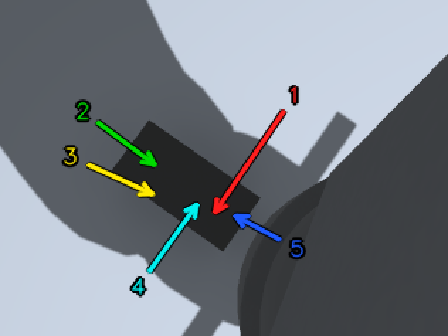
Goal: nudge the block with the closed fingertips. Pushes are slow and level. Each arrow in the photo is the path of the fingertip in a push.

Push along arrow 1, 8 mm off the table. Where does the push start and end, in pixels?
From [283, 111] to [215, 212]

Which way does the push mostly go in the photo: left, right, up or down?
down

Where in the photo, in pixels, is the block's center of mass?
[188, 188]

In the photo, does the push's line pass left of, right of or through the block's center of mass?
Right of it

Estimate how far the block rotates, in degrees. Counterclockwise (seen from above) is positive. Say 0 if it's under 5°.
-42
